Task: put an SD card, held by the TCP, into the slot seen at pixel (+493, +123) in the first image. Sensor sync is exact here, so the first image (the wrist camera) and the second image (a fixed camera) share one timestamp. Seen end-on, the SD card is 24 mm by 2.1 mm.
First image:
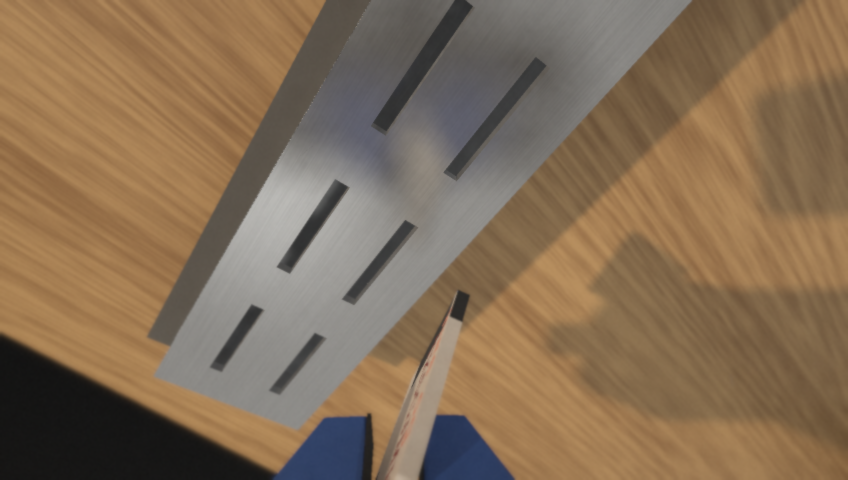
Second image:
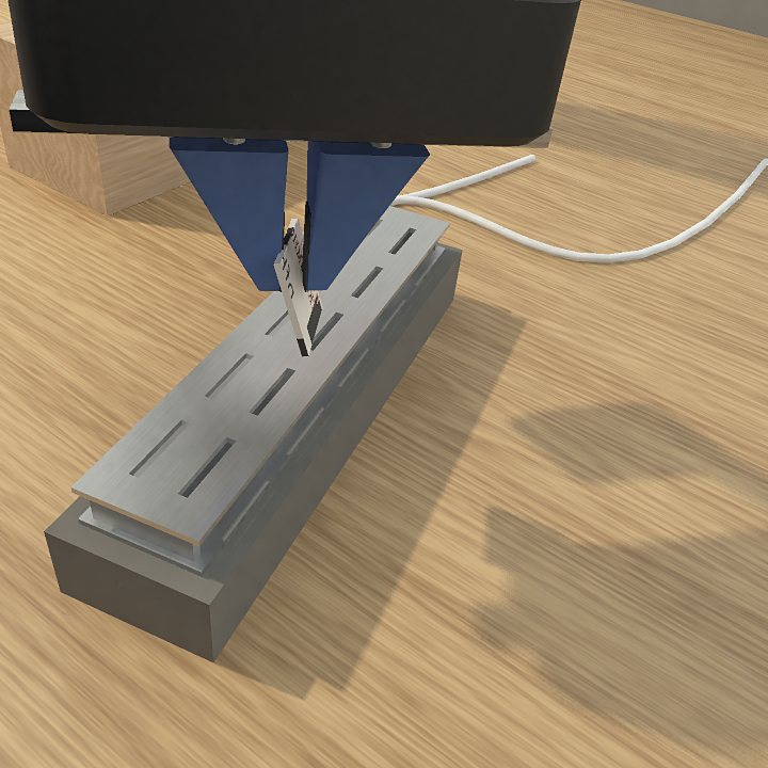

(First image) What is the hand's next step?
Swing the SD card's rear end 14.7° right and 5.1° farther from the camera, pivoting on its leading end. Twist it 16.2° clockwise, as seen from its rear end. Move the SD card 15 mm right and 28 mm closer to the camera. Then push it straight in.
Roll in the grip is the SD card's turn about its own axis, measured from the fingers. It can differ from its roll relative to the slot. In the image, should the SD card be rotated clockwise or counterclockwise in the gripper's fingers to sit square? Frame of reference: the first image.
counterclockwise
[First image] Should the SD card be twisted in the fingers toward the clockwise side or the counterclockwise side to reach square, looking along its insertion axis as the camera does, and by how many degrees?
the counterclockwise side, 18.6 degrees
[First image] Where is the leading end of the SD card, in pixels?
(438, 340)
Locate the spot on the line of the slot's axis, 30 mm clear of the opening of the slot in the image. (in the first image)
(525, 213)
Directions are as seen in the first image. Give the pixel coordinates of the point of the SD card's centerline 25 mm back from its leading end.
(394, 473)
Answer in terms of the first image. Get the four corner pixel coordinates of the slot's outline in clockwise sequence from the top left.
(535, 56), (550, 68), (456, 181), (443, 172)
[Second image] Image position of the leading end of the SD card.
(312, 331)
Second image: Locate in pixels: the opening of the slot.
(325, 330)
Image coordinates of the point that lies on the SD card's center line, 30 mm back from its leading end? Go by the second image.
(288, 246)
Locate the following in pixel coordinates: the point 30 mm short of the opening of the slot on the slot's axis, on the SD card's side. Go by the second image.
(329, 256)
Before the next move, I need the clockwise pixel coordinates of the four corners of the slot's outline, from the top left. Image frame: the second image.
(336, 311), (344, 314), (313, 350), (304, 347)
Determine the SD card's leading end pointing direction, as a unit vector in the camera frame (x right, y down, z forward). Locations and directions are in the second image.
[0.17, 0.75, 0.64]
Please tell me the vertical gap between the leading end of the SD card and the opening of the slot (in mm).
22 mm
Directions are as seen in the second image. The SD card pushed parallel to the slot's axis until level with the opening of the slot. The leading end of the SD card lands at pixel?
(309, 387)
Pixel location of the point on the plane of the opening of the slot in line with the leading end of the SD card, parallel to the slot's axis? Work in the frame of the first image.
(434, 262)
